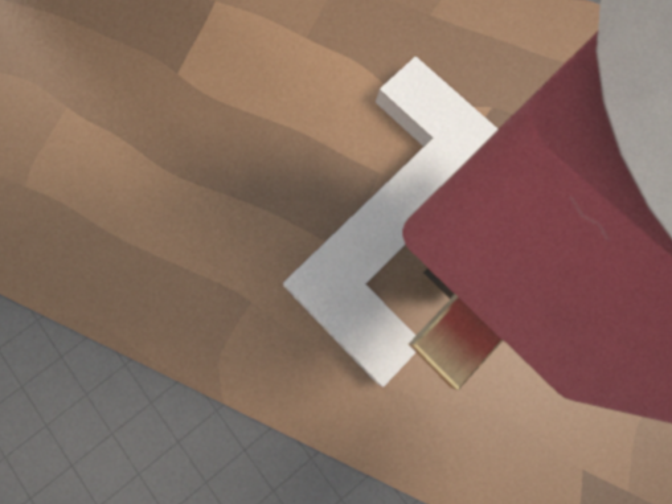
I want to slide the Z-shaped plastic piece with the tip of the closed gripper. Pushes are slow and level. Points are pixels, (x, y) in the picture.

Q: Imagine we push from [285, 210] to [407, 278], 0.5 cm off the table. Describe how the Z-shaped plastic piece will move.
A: It slides, and turns counterclockwise by about 35° (seen from above).
